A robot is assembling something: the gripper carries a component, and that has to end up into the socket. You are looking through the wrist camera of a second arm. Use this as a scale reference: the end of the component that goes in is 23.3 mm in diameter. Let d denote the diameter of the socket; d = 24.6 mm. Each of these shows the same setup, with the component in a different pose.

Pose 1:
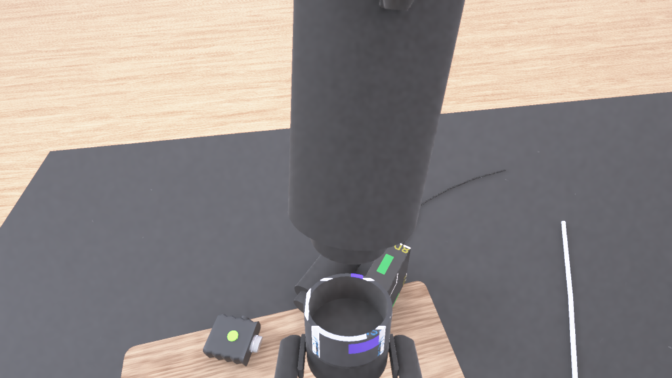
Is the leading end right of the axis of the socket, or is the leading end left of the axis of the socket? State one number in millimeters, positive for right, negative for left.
-0.1
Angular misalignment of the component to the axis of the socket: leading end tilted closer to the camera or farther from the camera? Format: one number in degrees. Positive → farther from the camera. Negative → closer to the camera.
-2
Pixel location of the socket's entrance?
[347, 303]
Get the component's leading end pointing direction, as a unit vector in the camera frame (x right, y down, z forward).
[-0.08, 0.88, 0.47]
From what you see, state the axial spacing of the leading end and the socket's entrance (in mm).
19.9

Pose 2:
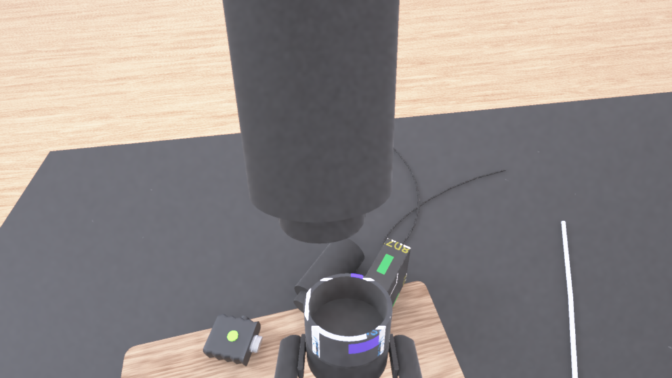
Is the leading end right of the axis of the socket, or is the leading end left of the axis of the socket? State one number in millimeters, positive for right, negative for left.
-7.3
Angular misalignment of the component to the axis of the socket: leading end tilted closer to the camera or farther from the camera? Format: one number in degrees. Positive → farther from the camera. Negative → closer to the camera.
-4
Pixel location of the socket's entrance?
[347, 303]
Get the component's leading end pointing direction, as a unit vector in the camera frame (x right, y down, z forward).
[0.02, 0.90, 0.43]
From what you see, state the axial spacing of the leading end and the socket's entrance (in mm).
30.7

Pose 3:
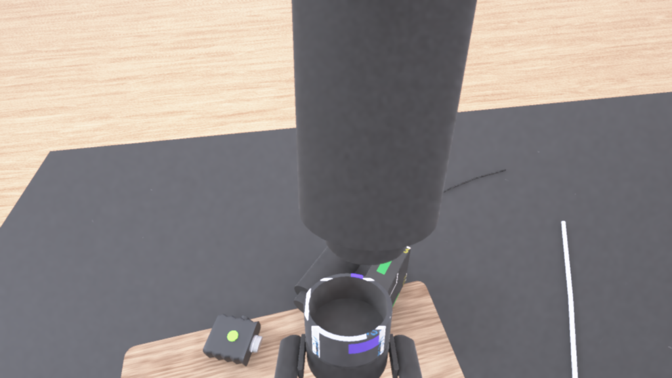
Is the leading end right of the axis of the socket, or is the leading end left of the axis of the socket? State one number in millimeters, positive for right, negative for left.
+4.6
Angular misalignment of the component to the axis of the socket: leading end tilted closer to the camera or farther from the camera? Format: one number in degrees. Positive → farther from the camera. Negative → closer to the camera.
-1
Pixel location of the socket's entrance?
[347, 303]
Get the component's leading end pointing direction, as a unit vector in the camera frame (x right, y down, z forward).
[-0.02, 0.88, 0.48]
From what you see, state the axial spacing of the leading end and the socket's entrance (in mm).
24.8
